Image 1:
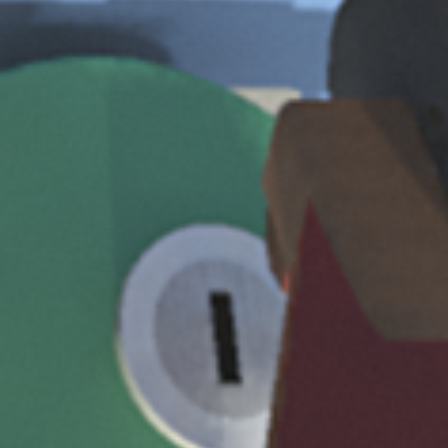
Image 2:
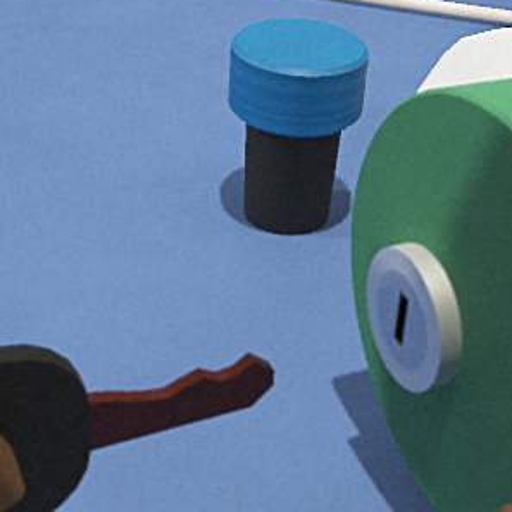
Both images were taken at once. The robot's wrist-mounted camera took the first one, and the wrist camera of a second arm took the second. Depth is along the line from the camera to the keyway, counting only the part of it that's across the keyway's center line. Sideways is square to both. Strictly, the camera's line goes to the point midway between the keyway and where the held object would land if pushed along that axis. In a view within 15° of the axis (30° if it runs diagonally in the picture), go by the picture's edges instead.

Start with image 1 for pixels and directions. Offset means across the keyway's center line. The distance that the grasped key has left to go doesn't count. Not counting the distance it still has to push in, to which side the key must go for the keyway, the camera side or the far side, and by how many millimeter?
To the camera side, 2.8 mm.
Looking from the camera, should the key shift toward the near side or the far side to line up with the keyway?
Near side
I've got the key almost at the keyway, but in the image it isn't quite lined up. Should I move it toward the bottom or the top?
bottom
